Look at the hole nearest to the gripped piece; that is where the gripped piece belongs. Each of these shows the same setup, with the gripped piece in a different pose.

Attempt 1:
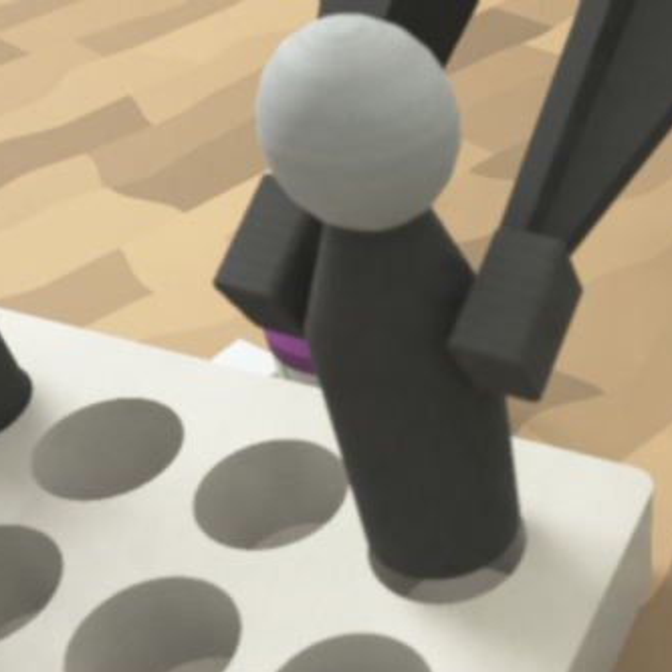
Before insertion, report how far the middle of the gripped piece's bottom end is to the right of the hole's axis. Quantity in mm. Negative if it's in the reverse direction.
0.0
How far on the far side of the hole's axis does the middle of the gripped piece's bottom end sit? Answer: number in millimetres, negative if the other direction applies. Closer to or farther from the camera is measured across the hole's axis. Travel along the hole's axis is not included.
0.0
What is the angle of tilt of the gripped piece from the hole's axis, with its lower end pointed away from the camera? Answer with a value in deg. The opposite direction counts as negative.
0
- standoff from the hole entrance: 4.8 mm

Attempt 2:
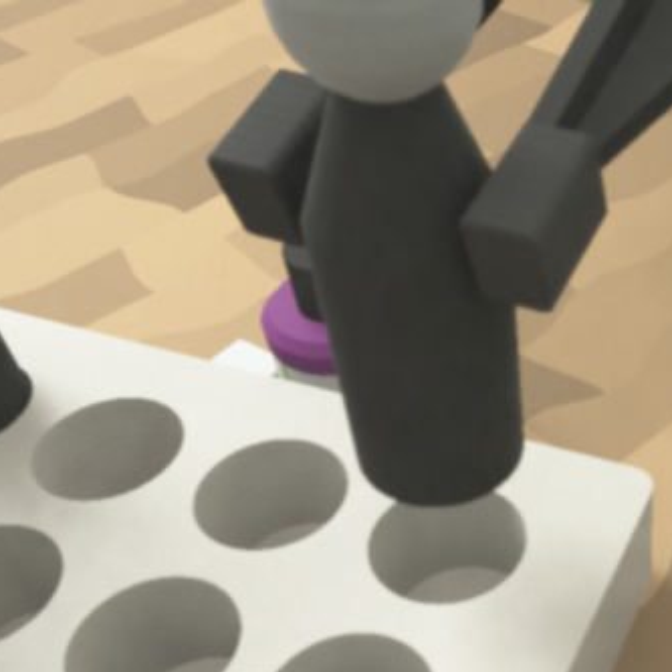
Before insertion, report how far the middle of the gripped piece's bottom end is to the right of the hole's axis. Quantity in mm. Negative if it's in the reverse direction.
1.9
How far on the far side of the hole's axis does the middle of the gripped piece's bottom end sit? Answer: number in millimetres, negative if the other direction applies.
0.7
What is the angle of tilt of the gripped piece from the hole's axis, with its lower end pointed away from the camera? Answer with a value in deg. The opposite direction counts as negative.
1
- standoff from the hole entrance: 19.9 mm

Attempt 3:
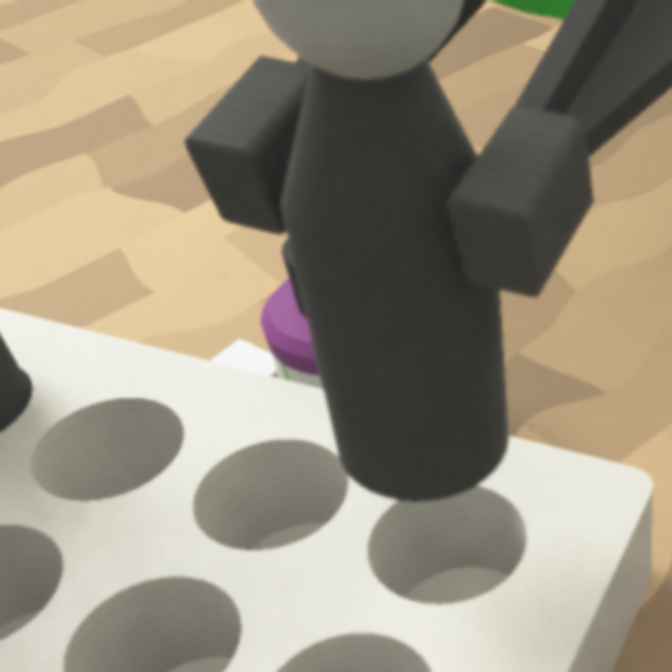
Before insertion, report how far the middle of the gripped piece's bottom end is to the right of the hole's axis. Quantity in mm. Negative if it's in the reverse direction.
-0.3
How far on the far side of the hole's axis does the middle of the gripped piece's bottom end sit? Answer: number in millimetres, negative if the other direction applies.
-0.2
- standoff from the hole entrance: 22.4 mm

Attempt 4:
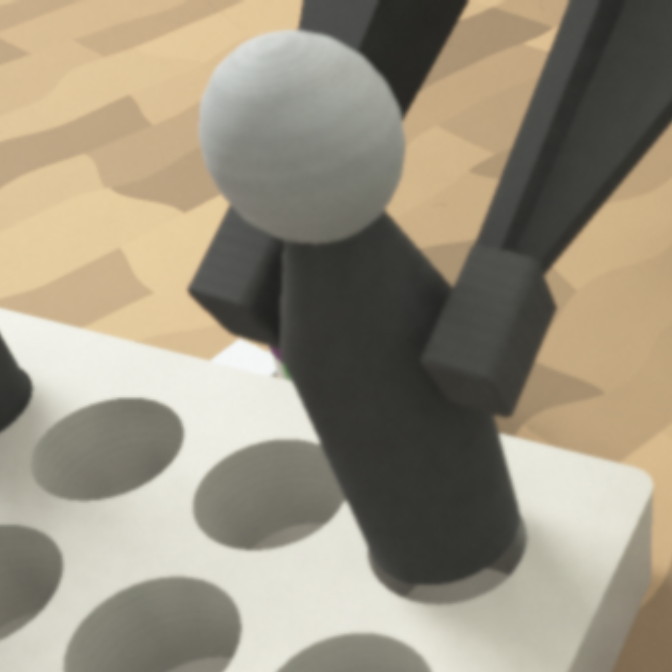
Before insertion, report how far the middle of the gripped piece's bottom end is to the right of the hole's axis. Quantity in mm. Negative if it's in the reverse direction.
0.0
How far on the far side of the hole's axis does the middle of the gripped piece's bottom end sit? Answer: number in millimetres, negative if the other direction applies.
0.0
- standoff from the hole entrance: 3.6 mm

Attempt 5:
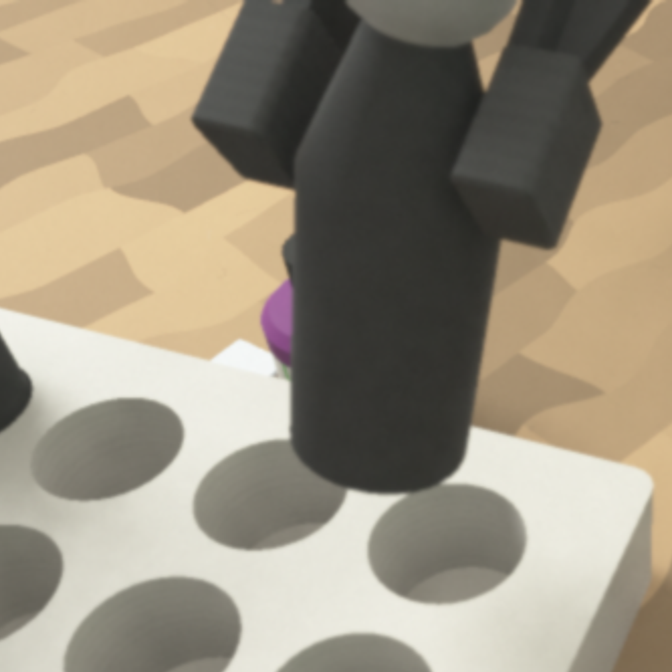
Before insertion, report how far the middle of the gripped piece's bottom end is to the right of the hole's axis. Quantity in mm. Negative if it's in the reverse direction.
-6.4
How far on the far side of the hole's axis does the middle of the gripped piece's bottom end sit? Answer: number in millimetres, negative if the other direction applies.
-1.0
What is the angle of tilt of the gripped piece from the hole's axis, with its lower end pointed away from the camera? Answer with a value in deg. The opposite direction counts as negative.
-3
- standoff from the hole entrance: 25.3 mm

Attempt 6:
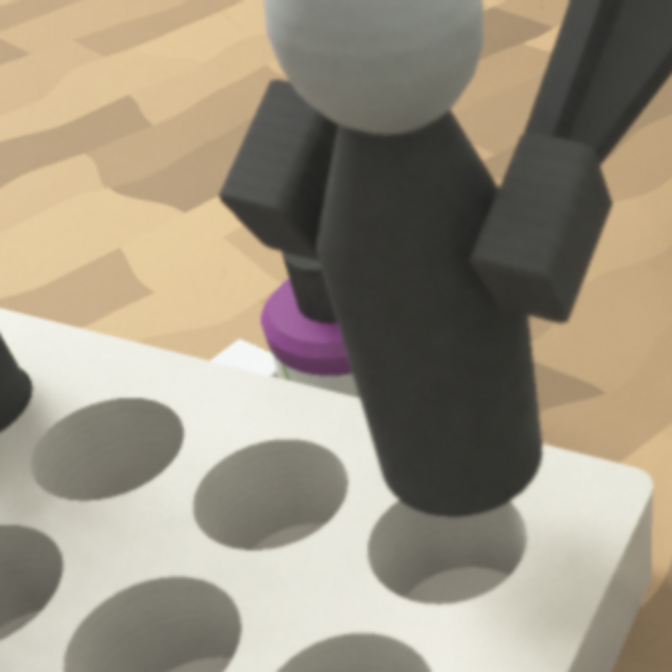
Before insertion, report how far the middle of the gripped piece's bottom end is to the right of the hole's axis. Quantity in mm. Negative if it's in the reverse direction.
4.7
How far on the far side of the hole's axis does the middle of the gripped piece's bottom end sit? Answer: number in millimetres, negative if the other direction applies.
1.7
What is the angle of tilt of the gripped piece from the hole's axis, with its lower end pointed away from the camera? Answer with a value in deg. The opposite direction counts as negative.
2
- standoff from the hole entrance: 16.3 mm

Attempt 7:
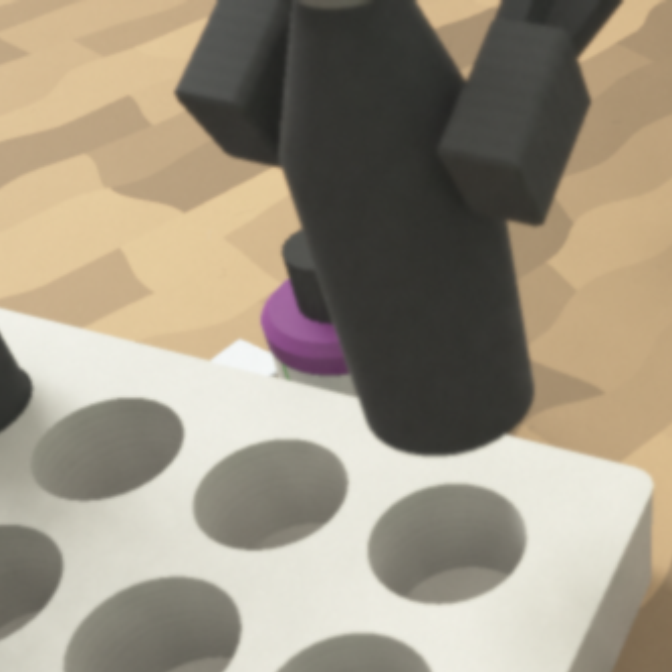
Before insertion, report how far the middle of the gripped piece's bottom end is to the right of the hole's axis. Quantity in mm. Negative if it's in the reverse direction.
4.4
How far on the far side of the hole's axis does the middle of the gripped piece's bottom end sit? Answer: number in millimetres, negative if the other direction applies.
2.1
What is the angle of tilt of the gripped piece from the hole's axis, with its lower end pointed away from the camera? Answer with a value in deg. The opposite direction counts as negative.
-2
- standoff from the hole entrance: 27.5 mm

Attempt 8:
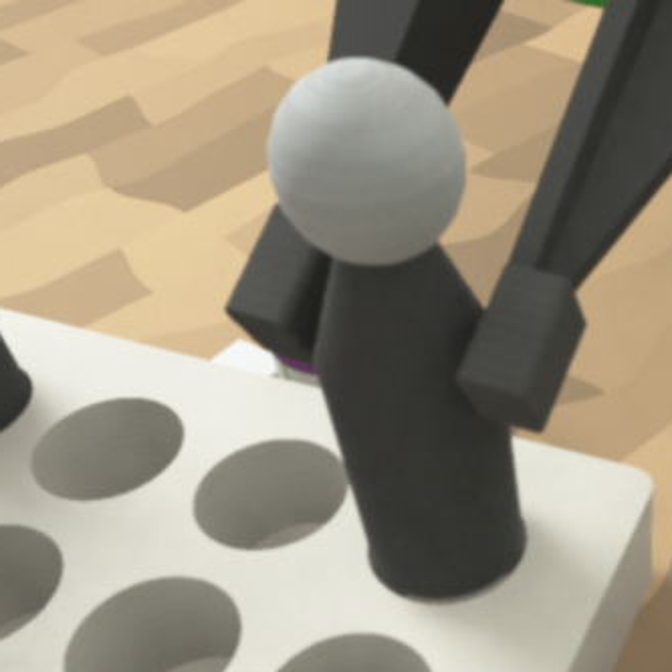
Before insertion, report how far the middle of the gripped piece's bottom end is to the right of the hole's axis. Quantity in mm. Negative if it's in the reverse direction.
0.1
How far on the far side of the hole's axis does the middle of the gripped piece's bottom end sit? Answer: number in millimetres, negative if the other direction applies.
0.0
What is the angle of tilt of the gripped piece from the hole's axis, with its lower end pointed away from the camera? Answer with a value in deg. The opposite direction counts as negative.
0
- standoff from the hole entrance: 0.2 mm
